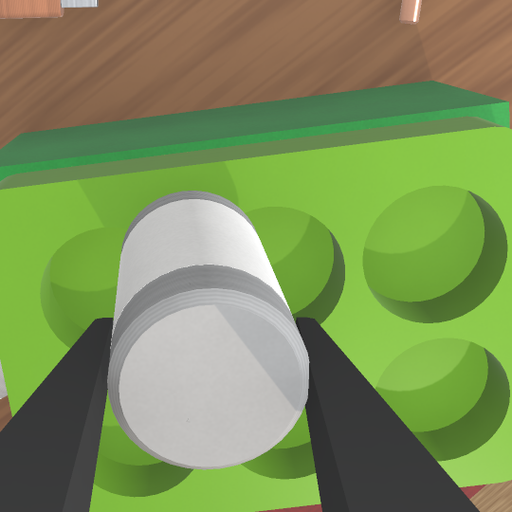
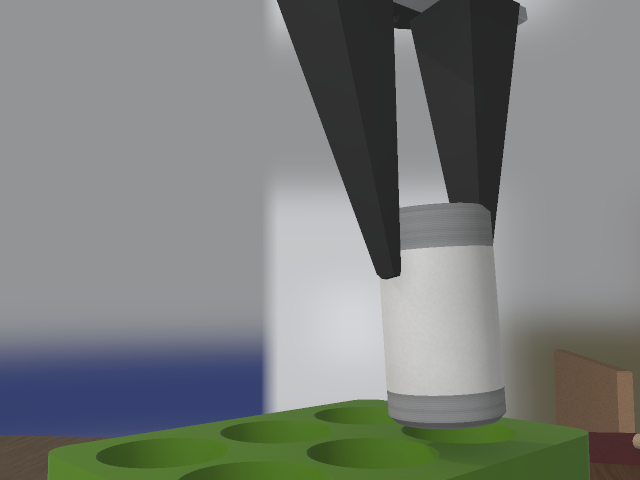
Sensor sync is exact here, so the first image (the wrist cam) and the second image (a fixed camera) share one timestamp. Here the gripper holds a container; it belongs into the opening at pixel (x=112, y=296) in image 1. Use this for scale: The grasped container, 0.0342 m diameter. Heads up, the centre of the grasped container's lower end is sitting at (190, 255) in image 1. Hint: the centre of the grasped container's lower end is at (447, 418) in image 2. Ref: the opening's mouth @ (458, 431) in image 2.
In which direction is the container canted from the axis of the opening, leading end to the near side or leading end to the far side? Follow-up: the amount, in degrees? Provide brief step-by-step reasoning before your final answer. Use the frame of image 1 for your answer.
If it were straight, the container would be seen about 19° from end-on
It's seen about 21° from end-on
Its rear end leans 21 - 19 = 2° to the far side, so its leading end points to the near side
So: near side, 2°

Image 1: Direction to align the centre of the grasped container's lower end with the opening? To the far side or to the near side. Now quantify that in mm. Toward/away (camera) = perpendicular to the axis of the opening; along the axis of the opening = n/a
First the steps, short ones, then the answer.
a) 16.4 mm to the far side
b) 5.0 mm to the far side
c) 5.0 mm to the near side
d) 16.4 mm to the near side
Image 1: leading end at (190, 255), opening at (112, 296)
Image 2: leading end at (447, 418), opening at (458, 431)
Let g be the gap along the axis, d the offset away from image 1's camera, and s the offset to the right in image 1
s ≈ 18.6 mm
In image 1 it looks -14.0 mm out along the axis: 0.39 g + 0.92 d - 0.11 s = -14.0
In image 2 it looks 3.4 mm out along the axis: 0.98 g + 0.14 d - 0.12 s = 3.4
Solving: g = 8.1 mm, d = -16.4 mm
So: a

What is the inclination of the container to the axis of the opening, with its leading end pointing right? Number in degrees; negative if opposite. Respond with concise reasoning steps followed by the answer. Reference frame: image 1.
Leading end at (190, 255)
50 mm back along its center line: (205, 353)
If it were straight, that would be at (194, 345)
The difference has a component of 11.6 px right
At about 5.53 px/mm, that's 11.6 / 5.53 = 2.1 mm
Its rear end leans asin(2.1 / 50) = 2° that way, so its leading end points left
So: -2

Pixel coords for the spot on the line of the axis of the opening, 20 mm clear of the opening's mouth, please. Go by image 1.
(104, 328)

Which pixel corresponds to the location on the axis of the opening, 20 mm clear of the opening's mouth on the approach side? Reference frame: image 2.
(457, 369)

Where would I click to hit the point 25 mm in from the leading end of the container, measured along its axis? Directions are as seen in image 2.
(440, 333)

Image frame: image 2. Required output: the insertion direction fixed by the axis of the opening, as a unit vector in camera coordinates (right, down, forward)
[0.01, 1.00, -0.09]

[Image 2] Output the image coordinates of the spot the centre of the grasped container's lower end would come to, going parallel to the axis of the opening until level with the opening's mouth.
(447, 447)

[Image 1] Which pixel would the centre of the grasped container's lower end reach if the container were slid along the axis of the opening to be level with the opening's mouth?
(190, 244)

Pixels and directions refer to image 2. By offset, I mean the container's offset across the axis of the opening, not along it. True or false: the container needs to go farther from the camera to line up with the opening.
True

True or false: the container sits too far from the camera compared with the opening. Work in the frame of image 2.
False
